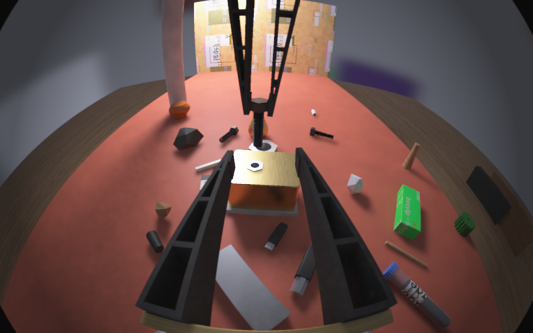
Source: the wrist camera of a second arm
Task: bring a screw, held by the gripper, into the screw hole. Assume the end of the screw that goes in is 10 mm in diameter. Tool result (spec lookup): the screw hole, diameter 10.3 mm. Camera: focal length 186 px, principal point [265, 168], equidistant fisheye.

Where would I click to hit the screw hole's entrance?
[254, 165]

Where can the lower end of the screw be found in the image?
[257, 145]

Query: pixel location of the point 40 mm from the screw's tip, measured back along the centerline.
[259, 107]

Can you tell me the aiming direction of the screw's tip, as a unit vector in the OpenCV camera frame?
[-0.05, 0.76, 0.64]

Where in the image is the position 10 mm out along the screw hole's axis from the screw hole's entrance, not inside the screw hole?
[254, 157]

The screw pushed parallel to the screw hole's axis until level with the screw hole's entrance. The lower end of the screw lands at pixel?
[257, 165]

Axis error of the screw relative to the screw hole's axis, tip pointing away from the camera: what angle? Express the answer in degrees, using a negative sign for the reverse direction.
1

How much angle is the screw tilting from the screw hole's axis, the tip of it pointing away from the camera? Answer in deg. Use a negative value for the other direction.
1
